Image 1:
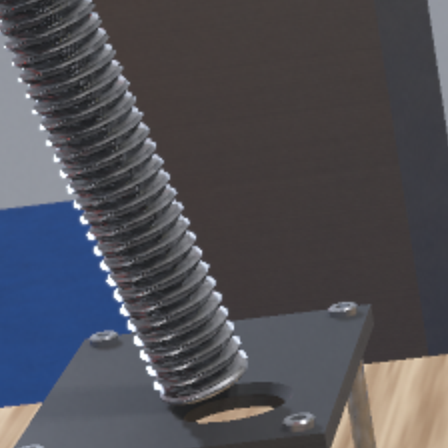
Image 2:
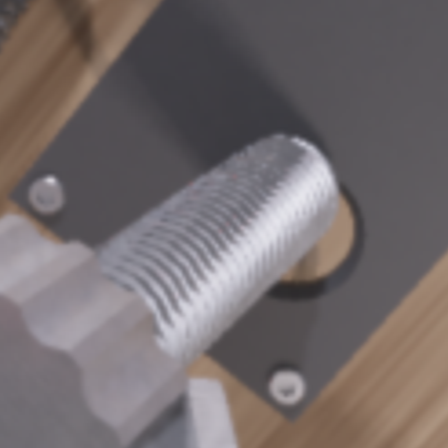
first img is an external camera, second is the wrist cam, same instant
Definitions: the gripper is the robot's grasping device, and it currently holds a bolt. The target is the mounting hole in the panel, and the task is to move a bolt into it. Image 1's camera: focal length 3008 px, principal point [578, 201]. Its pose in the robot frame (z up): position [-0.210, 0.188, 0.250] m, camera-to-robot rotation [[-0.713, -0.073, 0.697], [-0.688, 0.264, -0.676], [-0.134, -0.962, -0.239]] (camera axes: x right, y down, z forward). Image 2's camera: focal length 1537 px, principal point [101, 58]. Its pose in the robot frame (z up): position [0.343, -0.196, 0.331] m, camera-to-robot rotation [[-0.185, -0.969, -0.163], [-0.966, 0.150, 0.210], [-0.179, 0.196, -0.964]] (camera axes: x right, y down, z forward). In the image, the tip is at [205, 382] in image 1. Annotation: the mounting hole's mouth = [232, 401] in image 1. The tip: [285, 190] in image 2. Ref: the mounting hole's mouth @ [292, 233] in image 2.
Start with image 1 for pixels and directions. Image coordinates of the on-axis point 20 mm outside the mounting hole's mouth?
[216, 308]
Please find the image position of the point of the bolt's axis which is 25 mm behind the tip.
[159, 276]
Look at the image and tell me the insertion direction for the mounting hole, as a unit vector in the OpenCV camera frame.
[0.13, 0.96, 0.24]
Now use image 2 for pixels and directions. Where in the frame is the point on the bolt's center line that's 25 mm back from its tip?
[237, 229]
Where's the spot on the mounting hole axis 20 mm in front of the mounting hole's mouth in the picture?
[285, 270]
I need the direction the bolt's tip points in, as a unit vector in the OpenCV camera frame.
[0.41, -0.16, 0.90]
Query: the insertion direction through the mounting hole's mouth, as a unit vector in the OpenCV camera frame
[0.18, -0.20, 0.96]
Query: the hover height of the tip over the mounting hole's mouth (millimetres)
3.1
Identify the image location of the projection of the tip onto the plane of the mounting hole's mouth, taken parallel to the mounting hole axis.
[286, 185]
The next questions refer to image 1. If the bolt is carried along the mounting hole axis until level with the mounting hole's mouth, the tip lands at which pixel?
[208, 396]
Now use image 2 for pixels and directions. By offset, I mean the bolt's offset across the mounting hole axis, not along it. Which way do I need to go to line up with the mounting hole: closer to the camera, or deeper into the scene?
Deeper into the scene.
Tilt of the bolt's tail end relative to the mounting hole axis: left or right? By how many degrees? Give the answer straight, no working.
14° left
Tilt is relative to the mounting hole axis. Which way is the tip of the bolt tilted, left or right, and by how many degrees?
Right, 14 degrees
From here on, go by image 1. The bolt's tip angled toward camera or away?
away
